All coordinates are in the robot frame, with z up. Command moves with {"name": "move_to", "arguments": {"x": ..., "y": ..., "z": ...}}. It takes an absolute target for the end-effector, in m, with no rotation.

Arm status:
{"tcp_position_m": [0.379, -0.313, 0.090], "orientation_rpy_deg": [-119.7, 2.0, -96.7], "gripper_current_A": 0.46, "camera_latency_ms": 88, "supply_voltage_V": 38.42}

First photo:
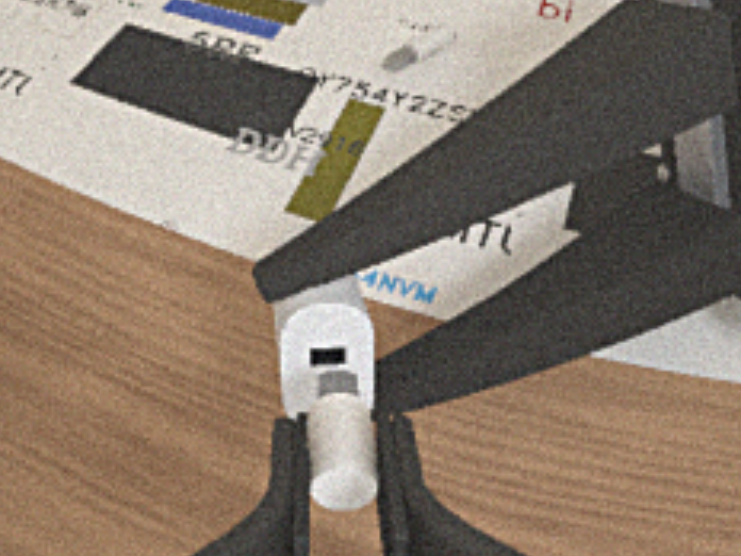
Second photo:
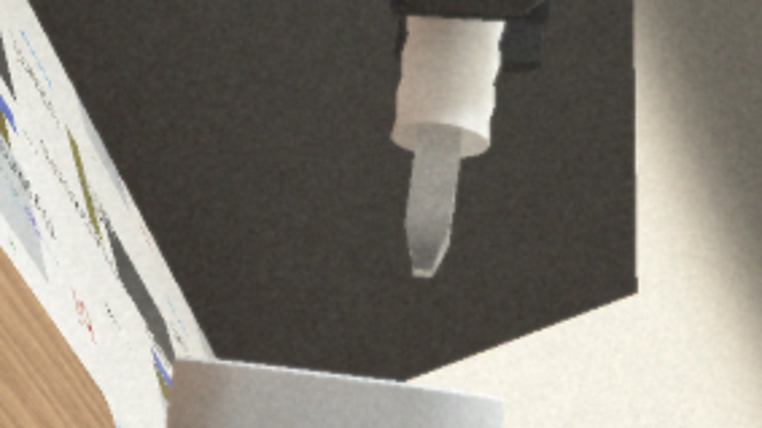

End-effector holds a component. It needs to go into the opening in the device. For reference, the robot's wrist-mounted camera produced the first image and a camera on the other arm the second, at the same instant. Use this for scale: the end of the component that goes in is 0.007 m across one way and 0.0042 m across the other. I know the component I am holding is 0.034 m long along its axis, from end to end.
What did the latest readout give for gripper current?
0.46 A
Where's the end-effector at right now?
[0.379, -0.313, 0.090]
